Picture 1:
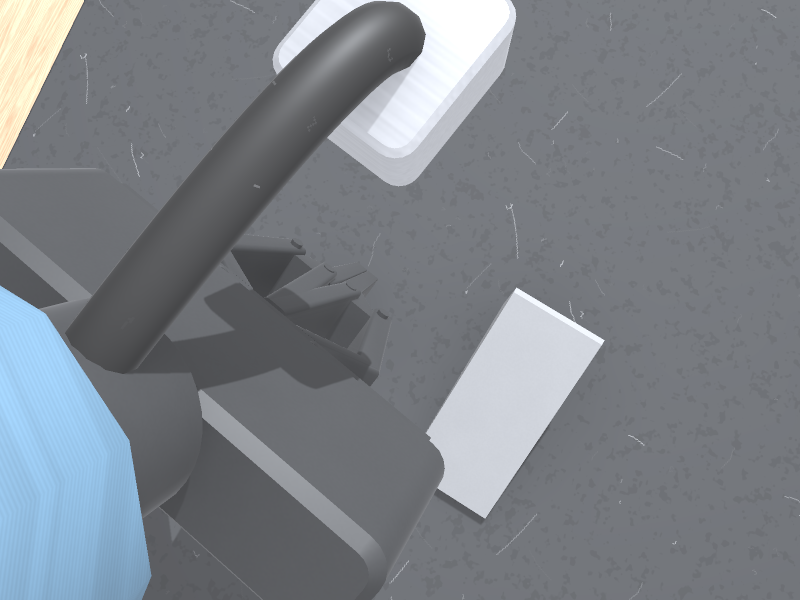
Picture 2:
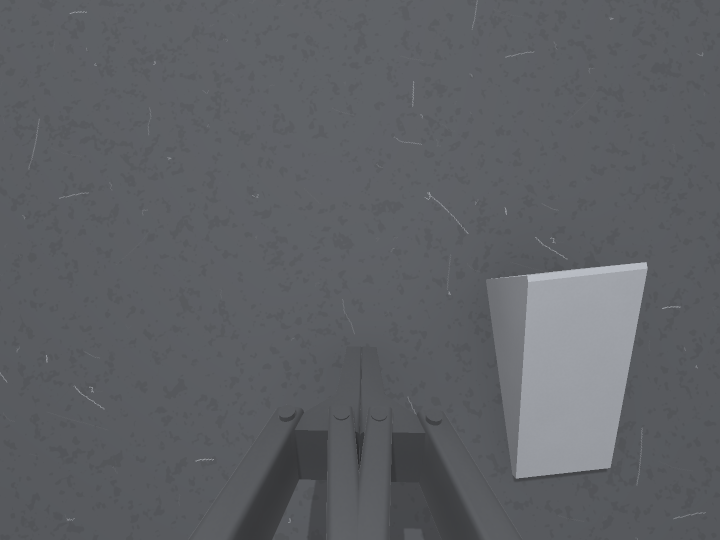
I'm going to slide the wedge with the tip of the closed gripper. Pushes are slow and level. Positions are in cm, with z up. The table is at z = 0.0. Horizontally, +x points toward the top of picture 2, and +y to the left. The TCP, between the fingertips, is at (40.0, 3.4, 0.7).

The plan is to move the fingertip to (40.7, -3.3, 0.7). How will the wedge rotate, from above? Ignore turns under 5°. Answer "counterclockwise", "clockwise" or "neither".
neither

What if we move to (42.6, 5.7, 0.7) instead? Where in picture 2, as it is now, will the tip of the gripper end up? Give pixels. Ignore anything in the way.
(302, 301)

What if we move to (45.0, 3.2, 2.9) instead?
(366, 230)

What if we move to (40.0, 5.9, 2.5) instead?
(286, 379)
